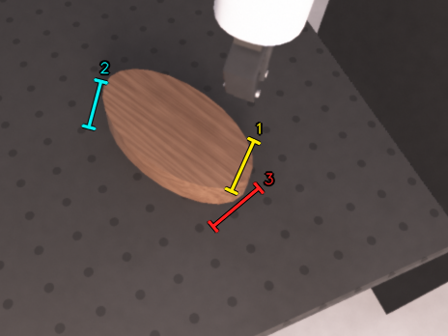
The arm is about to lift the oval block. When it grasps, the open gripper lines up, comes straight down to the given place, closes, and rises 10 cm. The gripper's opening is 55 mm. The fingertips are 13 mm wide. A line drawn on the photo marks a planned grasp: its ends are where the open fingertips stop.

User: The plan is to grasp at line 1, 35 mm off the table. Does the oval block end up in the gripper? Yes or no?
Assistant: No
